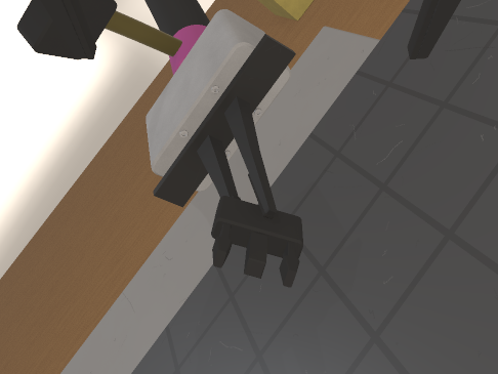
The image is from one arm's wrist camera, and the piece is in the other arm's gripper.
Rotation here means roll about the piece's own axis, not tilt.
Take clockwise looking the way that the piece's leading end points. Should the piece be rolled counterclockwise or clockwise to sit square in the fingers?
counterclockwise

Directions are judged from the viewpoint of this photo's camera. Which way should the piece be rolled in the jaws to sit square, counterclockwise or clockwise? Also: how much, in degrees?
clockwise, 19 deg

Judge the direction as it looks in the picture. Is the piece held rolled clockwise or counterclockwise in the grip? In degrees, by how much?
counterclockwise, 19 deg
